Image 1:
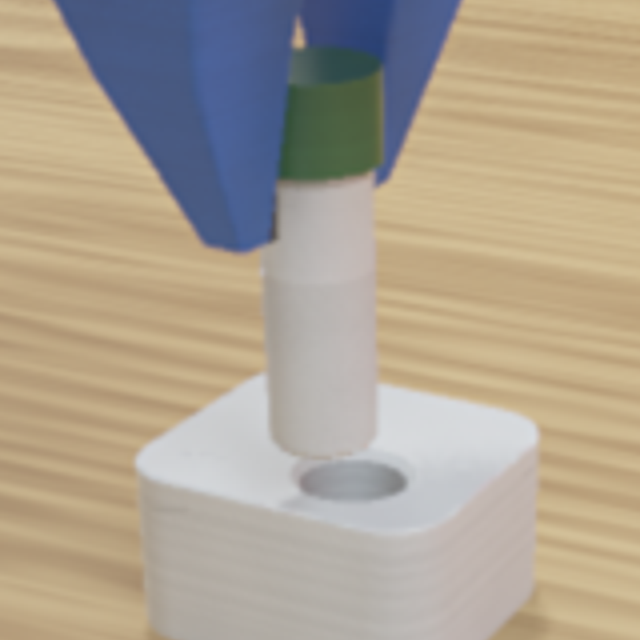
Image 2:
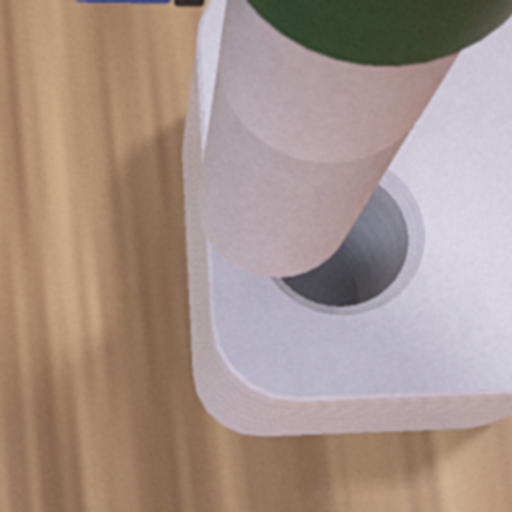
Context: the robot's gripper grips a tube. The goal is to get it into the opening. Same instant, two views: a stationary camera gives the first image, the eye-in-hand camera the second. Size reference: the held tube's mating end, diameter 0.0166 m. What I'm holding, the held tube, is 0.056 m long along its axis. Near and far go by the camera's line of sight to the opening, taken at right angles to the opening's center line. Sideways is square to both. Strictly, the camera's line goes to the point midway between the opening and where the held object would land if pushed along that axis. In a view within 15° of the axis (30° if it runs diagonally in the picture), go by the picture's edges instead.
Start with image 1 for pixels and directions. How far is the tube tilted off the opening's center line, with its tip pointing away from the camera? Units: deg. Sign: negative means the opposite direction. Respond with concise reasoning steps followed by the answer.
Tip at [324, 438]
50 mm back along its center line: [312, 110]
If it were straight, that would be at [316, 109]
The difference has a component of 1.5 px toward the camera
At about 1.99 px/mm, that's 1.5 / 1.99 = 0.8 mm
Its top leans asin(0.8 / 50) = 1° that way, so its tip points away from the camera
Answer: +1
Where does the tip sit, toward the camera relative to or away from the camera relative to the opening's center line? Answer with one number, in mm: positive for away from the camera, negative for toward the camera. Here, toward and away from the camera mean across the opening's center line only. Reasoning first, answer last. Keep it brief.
Image 1: tip at [324, 438], opening at [353, 474]
Image 2: tip at [273, 206], opening at [340, 233]
Let g be the gap along the axis, d the offset away from image 1's camera, and s the offset to the right in image 1
s ≈ -4.4 mm
In image 1 it looks 5.5 mm out along the axis: 0.9 g + 0.43 d = 5.5
In image 2 it looks -1.2 mm out along the axis: 0.42 g + 0.83 d - 0.38 s = -1.2
Solving: g = 10.2 mm, d = -8.6 mm
Answer: -8.6
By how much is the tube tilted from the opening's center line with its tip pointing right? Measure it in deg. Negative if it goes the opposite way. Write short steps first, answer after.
Tip at [324, 438]
50 mm back along its center line: [312, 110]
If it were straight, that would be at [316, 109]
The difference has a component of 4.0 px left
At about 7.21 px/mm, that's 4.0 / 7.21 = 0.6 mm
Its top leans asin(0.6 / 50) = 1° that way, so its tip points right
Answer: +1
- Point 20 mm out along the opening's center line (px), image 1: [351, 355]
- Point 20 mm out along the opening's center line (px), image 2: [390, 156]
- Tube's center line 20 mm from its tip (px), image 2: [308, 111]
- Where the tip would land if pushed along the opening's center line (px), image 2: [259, 240]
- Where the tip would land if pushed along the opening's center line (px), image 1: [325, 498]
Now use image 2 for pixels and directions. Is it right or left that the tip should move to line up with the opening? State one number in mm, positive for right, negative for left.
+8.0
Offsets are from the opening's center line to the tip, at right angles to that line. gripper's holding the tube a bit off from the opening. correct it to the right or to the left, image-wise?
to the right
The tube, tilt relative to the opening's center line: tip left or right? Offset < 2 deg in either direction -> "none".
none
